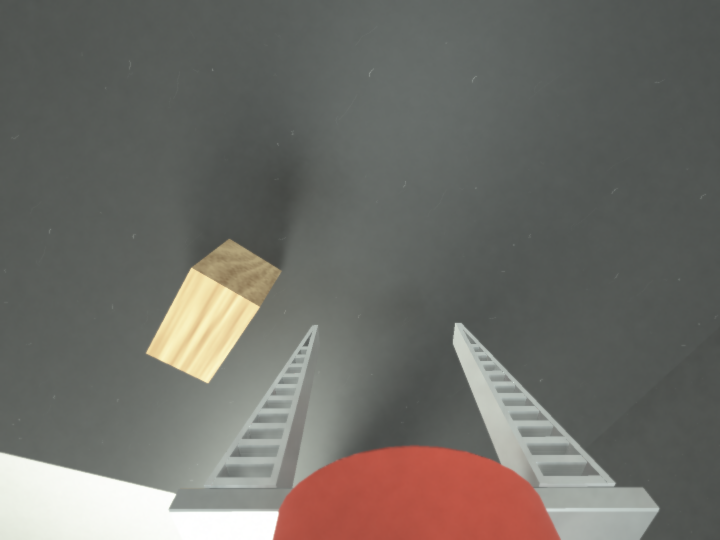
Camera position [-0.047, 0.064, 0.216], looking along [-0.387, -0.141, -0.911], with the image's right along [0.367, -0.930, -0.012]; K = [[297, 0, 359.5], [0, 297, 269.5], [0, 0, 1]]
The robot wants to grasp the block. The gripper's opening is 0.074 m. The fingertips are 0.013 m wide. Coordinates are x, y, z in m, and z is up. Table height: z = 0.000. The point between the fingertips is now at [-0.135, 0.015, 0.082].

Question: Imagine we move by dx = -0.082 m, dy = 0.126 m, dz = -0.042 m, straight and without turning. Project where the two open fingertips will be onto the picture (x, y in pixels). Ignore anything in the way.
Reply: [126, 332] and [227, 331]

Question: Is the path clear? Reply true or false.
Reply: false

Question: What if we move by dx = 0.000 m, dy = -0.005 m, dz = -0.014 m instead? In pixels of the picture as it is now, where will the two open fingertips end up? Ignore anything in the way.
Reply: [330, 323] and [454, 321]

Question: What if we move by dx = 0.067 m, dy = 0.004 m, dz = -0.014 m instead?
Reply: [356, 214] and [503, 210]

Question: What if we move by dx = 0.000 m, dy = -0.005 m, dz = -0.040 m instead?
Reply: [333, 301] and [443, 299]

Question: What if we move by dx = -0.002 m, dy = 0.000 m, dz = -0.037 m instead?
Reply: [325, 303] and [437, 301]
